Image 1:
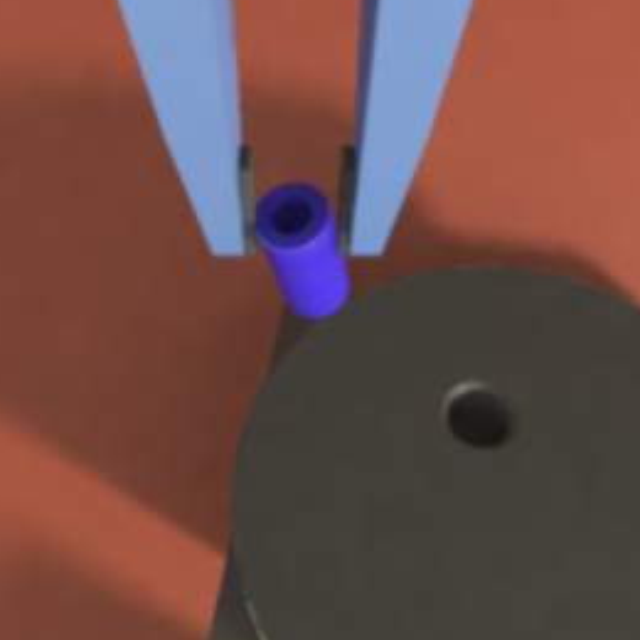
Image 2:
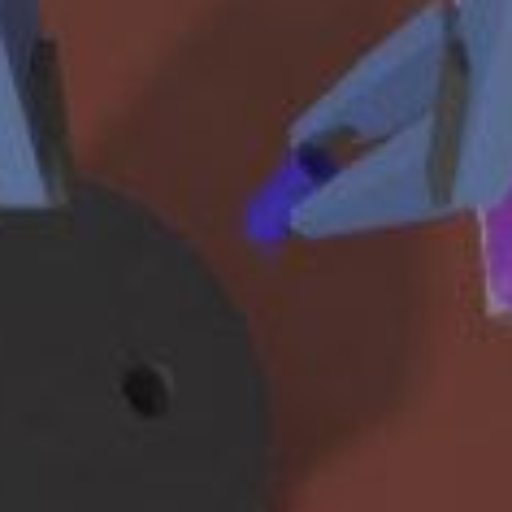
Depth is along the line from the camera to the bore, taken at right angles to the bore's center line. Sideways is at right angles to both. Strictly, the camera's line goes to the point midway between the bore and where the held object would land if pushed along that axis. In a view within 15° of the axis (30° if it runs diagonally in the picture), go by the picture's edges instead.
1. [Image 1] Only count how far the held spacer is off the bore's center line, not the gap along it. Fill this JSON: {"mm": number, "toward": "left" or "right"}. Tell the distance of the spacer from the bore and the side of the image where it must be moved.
{"mm": 39.0, "toward": "right"}
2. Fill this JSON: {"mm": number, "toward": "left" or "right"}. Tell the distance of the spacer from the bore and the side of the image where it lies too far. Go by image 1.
{"mm": 39.0, "toward": "left"}
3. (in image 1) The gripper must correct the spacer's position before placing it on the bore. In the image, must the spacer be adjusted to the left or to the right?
To the right
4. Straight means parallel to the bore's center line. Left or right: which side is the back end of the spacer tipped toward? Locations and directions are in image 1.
Left
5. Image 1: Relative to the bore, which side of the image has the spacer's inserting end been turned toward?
Right
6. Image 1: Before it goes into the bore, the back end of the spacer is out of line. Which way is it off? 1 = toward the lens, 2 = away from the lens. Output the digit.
1
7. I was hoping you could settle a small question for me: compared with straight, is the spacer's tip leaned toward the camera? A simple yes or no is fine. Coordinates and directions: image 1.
No
